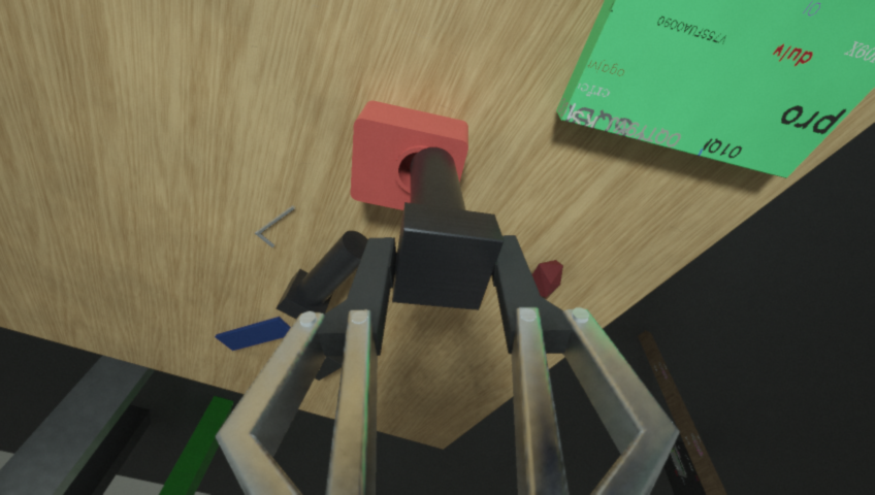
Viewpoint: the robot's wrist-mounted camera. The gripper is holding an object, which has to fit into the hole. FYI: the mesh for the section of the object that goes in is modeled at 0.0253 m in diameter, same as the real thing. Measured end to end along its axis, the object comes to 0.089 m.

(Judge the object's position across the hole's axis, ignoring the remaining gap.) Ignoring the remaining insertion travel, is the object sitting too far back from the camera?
No.

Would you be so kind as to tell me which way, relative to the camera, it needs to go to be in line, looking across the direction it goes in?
Away from the camera

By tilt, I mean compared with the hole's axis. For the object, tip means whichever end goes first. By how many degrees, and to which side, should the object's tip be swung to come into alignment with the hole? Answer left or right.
7 degrees, right

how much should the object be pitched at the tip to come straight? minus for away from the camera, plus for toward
+4°

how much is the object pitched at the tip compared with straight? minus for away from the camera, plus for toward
-4°

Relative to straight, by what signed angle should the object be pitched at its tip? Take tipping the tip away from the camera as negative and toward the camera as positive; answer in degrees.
+4°

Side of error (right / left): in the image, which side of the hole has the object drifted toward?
Right

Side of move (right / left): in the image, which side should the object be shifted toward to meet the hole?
Left

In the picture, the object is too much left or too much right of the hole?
Too much right
